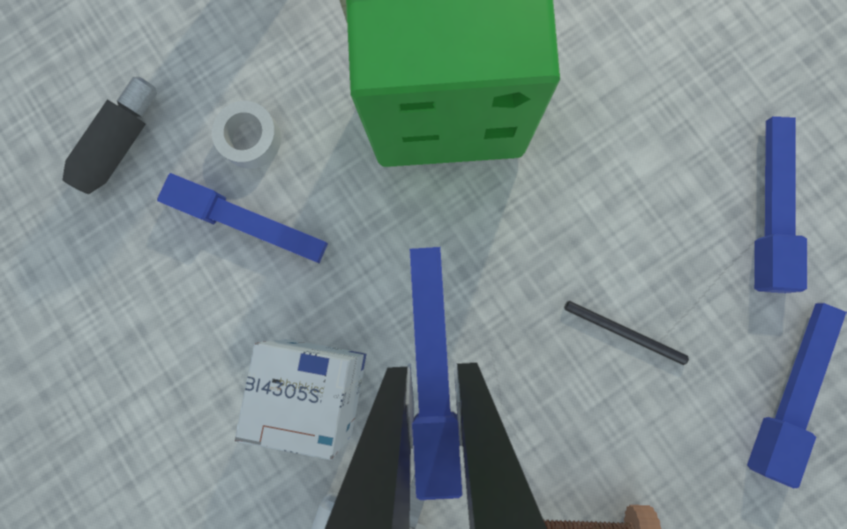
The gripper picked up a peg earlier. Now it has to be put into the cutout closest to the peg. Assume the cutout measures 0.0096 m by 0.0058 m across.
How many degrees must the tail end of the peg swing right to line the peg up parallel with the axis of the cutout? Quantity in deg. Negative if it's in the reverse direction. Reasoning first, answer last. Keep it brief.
Tip at (425, 248)
50 mm back along its center line: (436, 434)
If it were straight, that would be at (436, 434)
The difference has a component of 0.1 px left
At about 3.76 px/mm, that's 0.1 / 3.76 = 0.0 mm
Its tail end leans asin(0.0 / 50) = 0° that way
=> 0
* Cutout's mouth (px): (417, 107)
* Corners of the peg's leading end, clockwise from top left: (409, 248), (440, 246), (440, 248), (410, 250)
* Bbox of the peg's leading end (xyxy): [409, 246, 440, 250]
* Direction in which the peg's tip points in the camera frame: [-0.06, -0.99, 0.11]
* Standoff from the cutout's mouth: 40.6 mm
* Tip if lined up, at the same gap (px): (425, 248)
